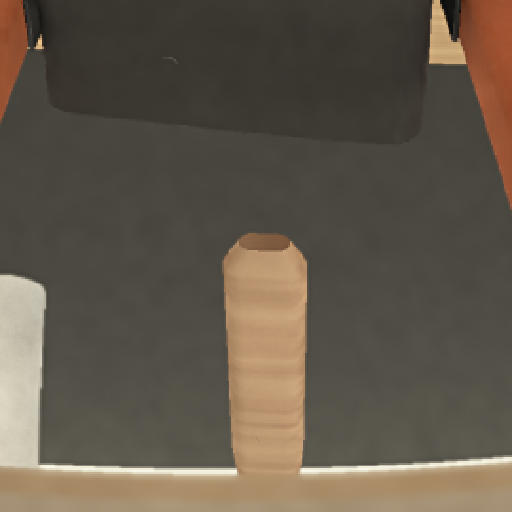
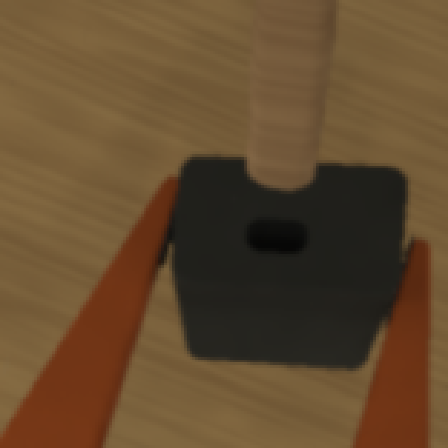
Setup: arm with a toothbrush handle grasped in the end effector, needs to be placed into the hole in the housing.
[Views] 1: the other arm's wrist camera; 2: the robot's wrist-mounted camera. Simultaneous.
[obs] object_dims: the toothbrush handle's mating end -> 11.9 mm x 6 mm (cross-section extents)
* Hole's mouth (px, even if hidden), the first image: [257, 91]
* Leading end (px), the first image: [264, 242]
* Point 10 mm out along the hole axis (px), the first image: [258, 158]
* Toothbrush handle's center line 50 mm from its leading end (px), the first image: [268, 457]
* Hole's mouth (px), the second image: [276, 235]
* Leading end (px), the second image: [279, 179]
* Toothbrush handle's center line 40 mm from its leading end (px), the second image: [291, 56]
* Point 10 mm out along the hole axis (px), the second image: [278, 217]
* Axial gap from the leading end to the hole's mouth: 25.0 mm
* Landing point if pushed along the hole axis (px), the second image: [275, 228]
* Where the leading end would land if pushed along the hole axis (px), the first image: [262, 86]
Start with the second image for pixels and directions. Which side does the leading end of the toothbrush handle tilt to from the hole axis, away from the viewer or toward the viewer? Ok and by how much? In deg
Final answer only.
Toward, 3 degrees
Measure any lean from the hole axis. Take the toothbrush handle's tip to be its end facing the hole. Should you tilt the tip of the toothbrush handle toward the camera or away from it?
away
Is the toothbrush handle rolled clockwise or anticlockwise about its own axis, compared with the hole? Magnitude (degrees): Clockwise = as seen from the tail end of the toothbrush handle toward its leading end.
Clockwise, 6 degrees
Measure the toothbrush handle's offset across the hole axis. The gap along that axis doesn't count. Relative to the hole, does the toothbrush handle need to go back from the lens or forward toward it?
Forward toward the lens, 1.4 mm.
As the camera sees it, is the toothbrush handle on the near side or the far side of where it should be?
the far side
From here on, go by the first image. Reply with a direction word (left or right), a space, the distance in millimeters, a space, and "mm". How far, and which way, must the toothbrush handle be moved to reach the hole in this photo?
left 0.6 mm
